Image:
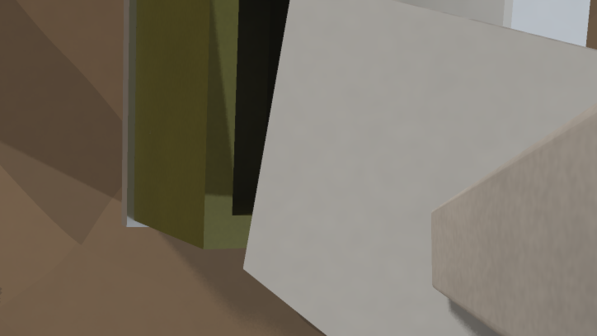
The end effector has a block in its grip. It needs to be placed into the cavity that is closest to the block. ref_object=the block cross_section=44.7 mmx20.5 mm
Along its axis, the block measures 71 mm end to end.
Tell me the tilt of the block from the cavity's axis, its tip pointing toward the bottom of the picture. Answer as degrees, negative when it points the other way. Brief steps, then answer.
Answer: Tip at [317, 133]
20 mm back along its center line: [400, 174]
If it were straight, that would be at [389, 136]
The difference has a component of 39.3 px toward the bottom of the picture
At about 7.24 px/mm, that's 39.3 / 7.24 = 5.4 mm
Its rear end leans asin(5.4 / 20) = 16° that way, so its tip points toward the top of the picture
So: -16
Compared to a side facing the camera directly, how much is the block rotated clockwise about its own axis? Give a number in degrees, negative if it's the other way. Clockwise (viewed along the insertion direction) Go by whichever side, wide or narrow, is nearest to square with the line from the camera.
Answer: -18
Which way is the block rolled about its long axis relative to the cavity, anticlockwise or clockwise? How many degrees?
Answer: 0°
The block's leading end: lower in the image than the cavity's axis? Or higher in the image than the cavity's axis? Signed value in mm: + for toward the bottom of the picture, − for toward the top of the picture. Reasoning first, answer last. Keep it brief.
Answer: Tip at [317, 133], cavity at [291, 93]
Gap along the axis ≈ 23.1 mm
Pushed straight in, it lands at [256, 131]
Its miss has a component of 37.5 px toward the bottom of the picture
Scale that way ≈ 5.41 px/mm
Offset = 37.5 / 5.41 = 6.9 mm
So: 6.9
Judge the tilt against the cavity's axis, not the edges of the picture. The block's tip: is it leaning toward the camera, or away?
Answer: toward
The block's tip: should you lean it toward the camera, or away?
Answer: away
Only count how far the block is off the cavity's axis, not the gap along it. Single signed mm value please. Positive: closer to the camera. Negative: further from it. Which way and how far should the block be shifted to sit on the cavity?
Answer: -7.6
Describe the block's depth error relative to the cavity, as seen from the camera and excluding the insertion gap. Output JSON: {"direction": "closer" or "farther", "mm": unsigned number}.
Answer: {"direction": "closer", "mm": 7.6}
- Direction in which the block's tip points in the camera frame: [-0.64, -0.39, 0.66]
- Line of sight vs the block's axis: 40°
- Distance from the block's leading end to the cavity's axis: 10.3 mm
